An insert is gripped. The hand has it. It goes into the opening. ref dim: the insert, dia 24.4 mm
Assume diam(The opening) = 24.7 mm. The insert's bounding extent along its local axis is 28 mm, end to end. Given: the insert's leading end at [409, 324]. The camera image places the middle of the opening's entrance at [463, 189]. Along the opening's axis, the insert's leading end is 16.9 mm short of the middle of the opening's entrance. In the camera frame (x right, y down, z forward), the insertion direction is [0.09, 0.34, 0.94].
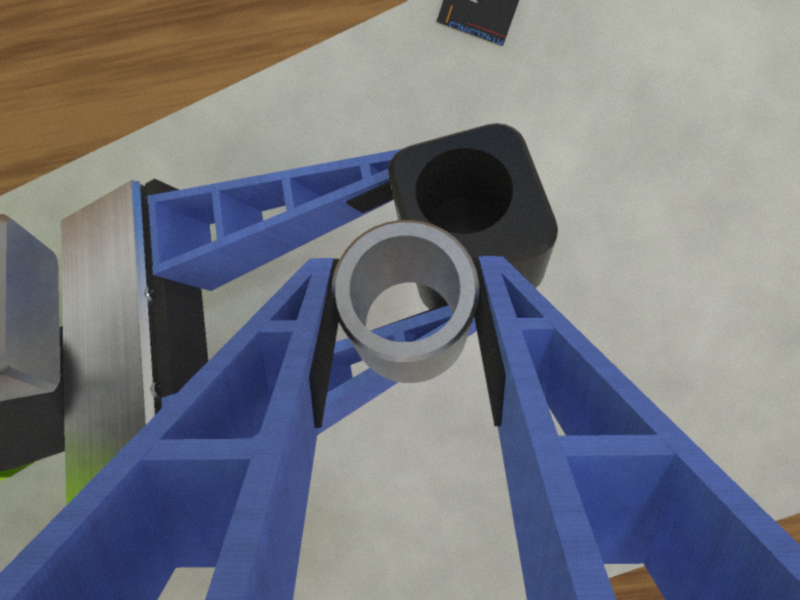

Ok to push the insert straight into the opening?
No. Tilt the insert's back end 2.5° left and 5.3° to the far side, pivoting on its leading end. Shift the insert 14.8 mm right and 40.0 mm to the far side. Then slide it straight in.
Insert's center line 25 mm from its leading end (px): [405, 293]
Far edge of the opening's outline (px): [459, 148]
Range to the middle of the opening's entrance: 16.1 cm
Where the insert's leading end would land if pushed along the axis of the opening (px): [415, 346]
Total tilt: 5.8°
